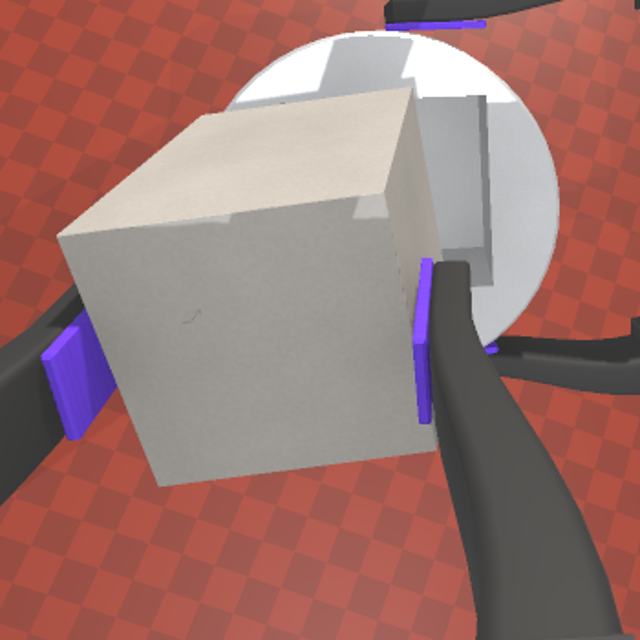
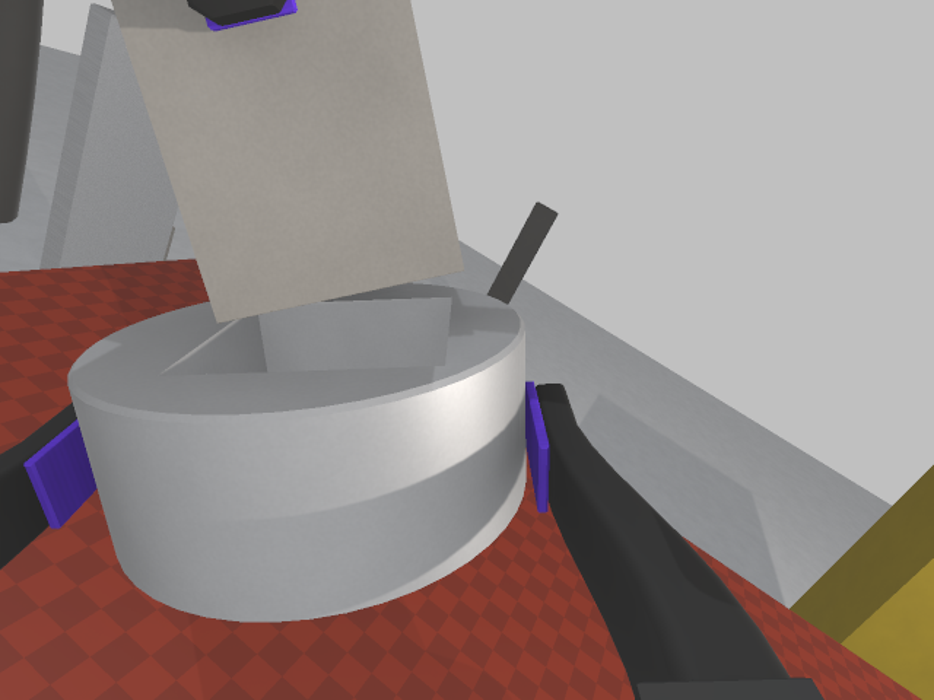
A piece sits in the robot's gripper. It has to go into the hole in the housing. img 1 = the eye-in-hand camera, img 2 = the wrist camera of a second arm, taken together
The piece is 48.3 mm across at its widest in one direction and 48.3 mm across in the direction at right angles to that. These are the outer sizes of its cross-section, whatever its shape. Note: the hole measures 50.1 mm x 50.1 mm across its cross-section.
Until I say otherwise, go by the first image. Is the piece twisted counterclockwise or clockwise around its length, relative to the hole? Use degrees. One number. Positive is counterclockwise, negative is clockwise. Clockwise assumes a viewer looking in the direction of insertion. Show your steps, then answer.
Across its leading end, its midline runs from (230, 211) to (429, 184)
Matched to the hole, that would run from (228, 201) to (430, 194)
So it's rolled about 6° counterclockwise
Answer: 6

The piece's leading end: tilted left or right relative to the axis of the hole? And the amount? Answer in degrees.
Right, 2°

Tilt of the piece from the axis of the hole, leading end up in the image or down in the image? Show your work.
Leading end at (330, 197)
50 mm back along its center line: (281, 306)
If it were straight, that would be at (290, 264)
The difference has a component of 43.3 px down in the image
At about 5.44 px/mm, that's 43.3 / 5.44 = 8.0 mm
Its tail end leans asin(8.0 / 50) = 9° that way, so its leading end points up in the image
Answer: Up

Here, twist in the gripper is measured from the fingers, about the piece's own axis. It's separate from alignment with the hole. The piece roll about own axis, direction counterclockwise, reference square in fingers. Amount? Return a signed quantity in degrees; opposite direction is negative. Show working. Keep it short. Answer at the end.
Across its leading end, its midline runs from (230, 211) to (429, 184)
Square in the fingers, that would run from (228, 201) to (430, 194)
So it's rolled about 6° counterclockwise
Answer: 6

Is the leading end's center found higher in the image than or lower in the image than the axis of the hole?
Higher

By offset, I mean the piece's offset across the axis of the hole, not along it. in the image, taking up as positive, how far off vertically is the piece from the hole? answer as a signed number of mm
+2.3 mm
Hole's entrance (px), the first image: (391, 198)
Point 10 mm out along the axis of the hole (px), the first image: (389, 208)
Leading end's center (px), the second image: (353, 279)
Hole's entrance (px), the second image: (332, 329)
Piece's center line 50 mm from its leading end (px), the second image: (294, 46)
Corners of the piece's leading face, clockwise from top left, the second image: (217, 323), (274, 285), (448, 249), (464, 270)
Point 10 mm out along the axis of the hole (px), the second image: (326, 283)
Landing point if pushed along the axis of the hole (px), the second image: (357, 311)
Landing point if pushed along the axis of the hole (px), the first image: (334, 190)
